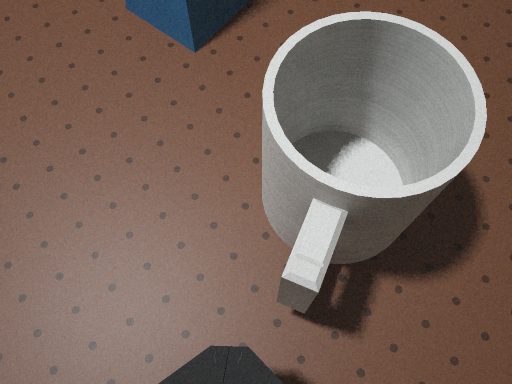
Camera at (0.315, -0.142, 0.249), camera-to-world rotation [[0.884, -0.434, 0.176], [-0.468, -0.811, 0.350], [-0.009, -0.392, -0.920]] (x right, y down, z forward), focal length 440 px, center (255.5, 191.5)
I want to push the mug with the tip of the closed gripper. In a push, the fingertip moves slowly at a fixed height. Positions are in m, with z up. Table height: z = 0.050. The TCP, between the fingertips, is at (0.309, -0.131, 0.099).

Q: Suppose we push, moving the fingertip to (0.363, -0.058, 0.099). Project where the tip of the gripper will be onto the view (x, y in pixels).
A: (267, 117)

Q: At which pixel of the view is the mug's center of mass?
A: (342, 172)

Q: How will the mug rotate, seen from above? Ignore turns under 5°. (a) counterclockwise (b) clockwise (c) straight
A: b

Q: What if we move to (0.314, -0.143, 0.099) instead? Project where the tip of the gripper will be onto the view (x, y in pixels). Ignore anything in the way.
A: (260, 383)

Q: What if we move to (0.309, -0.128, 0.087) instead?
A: (228, 347)

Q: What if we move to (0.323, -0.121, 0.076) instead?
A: (253, 317)

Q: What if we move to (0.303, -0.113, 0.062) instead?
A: (202, 325)

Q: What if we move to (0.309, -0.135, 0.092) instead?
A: (236, 366)

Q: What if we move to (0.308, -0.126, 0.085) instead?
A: (222, 347)
